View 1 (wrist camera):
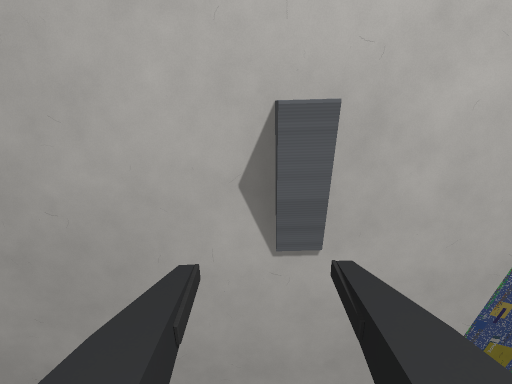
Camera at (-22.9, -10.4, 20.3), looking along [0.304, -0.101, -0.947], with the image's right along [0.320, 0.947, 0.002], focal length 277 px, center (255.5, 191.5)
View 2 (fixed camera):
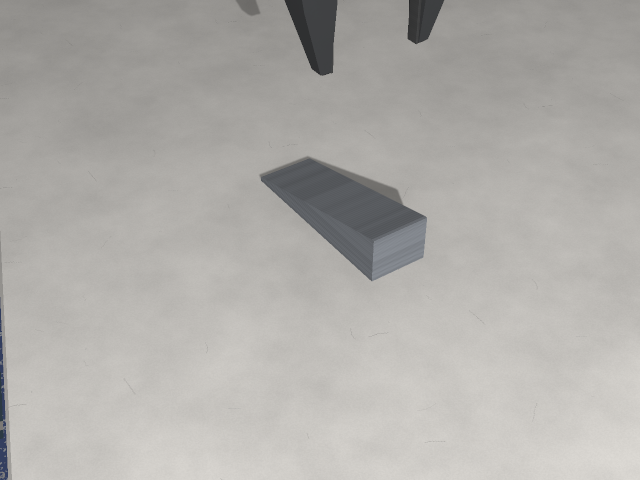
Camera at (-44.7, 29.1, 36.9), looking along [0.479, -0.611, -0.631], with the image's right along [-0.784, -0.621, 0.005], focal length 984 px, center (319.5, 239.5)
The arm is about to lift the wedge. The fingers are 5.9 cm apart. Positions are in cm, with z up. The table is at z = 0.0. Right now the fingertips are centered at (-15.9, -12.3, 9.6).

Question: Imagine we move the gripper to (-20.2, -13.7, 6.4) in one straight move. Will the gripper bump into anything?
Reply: No.

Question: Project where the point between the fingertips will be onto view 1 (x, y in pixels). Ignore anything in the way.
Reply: (212, 174)

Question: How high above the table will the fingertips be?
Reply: 6.4 cm

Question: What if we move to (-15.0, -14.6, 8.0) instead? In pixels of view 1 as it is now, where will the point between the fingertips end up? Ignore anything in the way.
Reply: (228, 278)

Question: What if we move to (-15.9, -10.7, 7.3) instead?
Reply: (292, 236)
